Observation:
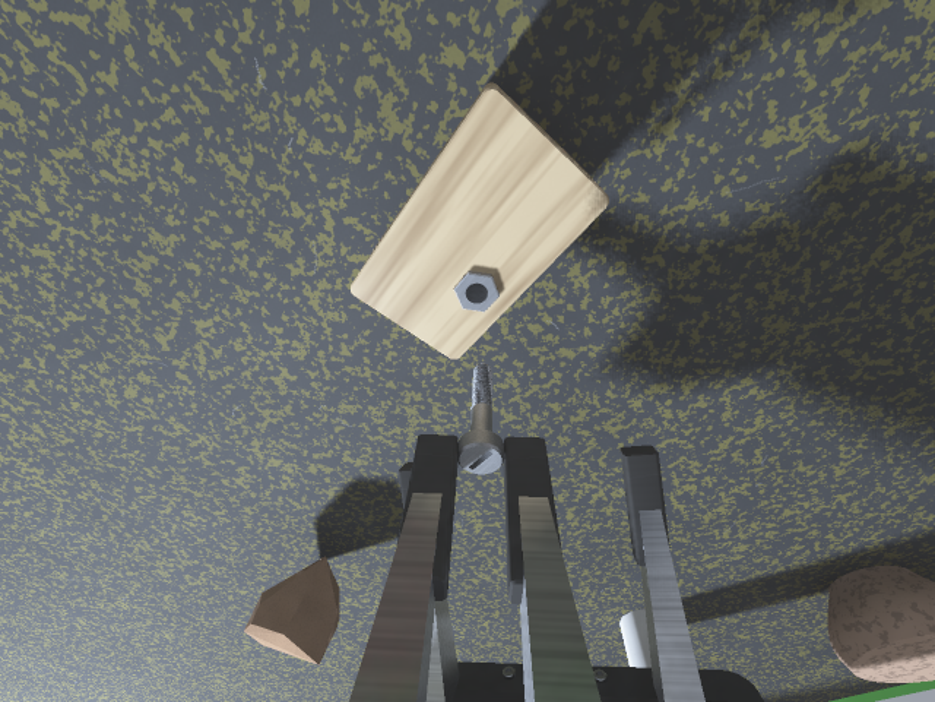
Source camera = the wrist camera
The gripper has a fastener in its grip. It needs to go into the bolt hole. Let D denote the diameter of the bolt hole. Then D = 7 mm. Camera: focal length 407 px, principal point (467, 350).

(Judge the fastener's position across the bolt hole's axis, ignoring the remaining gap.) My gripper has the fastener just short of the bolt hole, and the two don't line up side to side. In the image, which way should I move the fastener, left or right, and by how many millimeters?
Left, 2.7 mm

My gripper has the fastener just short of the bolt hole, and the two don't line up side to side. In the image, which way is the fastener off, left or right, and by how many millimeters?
Right, 2.7 mm

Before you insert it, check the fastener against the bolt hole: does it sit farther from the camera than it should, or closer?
Farther

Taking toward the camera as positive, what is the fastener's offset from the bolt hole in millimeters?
-19.6 mm

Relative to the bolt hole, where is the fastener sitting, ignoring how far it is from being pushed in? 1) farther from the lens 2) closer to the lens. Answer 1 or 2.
1
